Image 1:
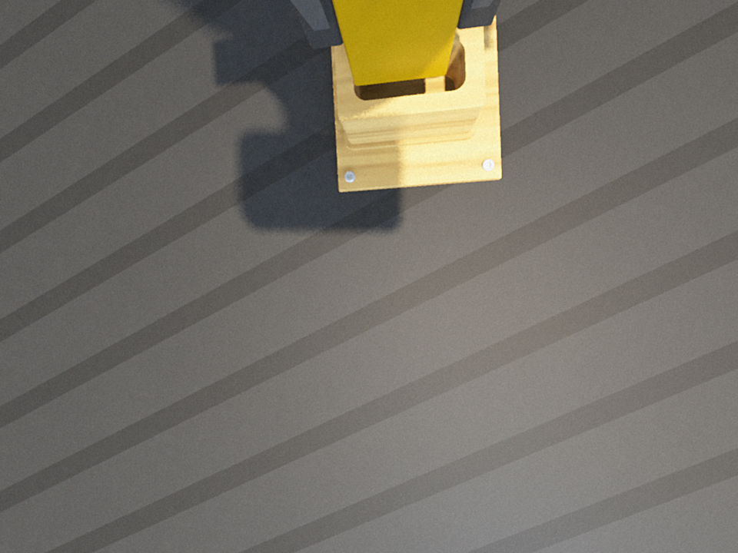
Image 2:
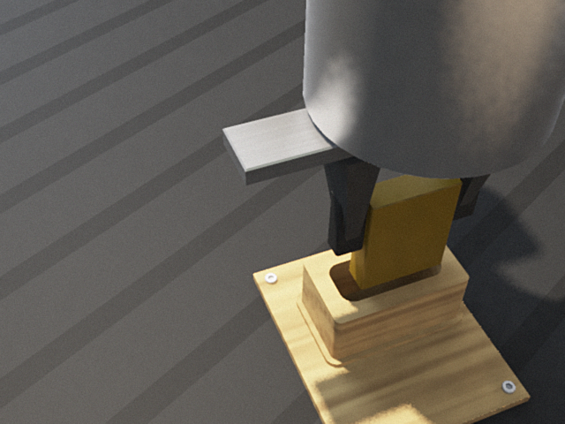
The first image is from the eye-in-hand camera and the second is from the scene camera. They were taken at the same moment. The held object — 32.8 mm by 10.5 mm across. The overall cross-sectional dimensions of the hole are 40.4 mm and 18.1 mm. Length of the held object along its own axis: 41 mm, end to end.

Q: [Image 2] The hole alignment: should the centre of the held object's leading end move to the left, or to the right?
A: left
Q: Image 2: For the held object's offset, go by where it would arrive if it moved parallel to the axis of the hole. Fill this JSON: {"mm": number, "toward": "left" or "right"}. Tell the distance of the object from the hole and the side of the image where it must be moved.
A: {"mm": 3.2, "toward": "left"}
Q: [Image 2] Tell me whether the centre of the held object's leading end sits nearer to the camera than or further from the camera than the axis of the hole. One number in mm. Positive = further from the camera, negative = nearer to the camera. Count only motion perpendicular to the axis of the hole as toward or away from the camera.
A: 1.2
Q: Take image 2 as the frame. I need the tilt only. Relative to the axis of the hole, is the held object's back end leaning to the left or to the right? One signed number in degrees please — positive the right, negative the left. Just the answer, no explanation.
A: 0
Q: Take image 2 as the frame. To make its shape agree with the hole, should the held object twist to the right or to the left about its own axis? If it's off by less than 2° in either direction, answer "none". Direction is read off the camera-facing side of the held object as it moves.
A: none
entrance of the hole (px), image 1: (408, 70)
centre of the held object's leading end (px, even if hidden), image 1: (398, 66)
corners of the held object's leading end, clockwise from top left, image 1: (354, 58), (443, 47), (445, 75), (355, 85)
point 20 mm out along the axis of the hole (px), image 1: (409, 28)
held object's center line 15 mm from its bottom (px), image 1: (398, 35)
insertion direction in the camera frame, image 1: [0.11, -0.04, 0.99]
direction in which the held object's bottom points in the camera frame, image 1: [0.11, -0.04, 0.99]
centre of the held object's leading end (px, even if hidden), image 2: (395, 266)
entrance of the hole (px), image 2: (385, 269)
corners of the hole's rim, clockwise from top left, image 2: (324, 267), (421, 236), (446, 271), (346, 305)
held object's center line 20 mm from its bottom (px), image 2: (402, 229)
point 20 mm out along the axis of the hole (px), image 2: (392, 232)
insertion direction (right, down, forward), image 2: [-0.01, 0.69, 0.72]
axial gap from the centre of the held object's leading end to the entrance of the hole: 1.2 mm
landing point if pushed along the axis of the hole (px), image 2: (394, 268)
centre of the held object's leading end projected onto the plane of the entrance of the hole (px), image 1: (398, 68)
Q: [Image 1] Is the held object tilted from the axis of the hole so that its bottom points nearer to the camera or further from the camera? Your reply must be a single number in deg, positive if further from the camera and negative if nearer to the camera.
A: 0
